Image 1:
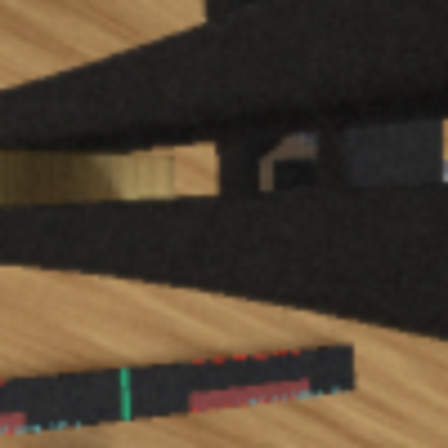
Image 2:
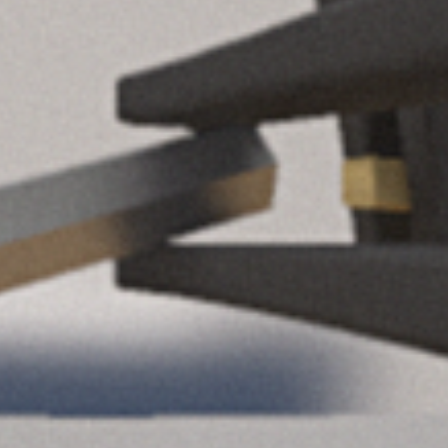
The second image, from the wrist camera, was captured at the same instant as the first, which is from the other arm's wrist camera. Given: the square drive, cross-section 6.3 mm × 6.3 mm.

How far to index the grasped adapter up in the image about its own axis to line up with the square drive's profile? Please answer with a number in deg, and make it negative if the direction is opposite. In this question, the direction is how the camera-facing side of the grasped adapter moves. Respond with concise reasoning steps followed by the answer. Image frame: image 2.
Across its leading end, its midline runs from (239, 122) to (258, 209)
Matched to the square drive, that would run from (239, 122) to (259, 209)
So it's rolled about 0°
So: 0
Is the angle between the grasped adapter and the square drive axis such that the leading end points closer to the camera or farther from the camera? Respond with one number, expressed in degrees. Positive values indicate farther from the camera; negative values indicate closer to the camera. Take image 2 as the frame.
0
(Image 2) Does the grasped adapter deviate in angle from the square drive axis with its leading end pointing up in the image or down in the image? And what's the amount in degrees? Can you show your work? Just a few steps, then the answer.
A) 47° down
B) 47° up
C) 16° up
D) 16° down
Leading end at (249, 165)
30 mm back along its center line: (47, 224)
If it were straight, that would be at (42, 153)
The difference has a component of 70.7 px down in the image
At about 8.68 px/mm, that's 70.7 / 8.68 = 8.1 mm
Its back end leans asin(8.1 / 30) = 16° that way, so its leading end points up in the image
So: C
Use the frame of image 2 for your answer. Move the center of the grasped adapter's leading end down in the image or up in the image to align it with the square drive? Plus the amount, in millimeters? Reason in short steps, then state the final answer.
Leading end at (249, 165), square drive at (357, 182)
Gap along the axis ≈ 19.4 mm
Pushed straight on, it lands at (358, 173)
Its miss has a component of 9.3 px up in the image
Scale that way ≈ 7.28 px/mm
Offset = 9.3 / 7.28 = 1.3 mm
So: 1.3 mm down
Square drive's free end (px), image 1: (161, 183)
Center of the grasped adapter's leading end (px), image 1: (293, 184)
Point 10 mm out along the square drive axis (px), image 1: (228, 185)
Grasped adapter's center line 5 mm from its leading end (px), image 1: (315, 187)
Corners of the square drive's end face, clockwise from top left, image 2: (341, 161), (372, 158), (373, 205), (342, 206)
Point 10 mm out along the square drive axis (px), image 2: (303, 179)
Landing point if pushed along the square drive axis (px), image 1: (166, 180)
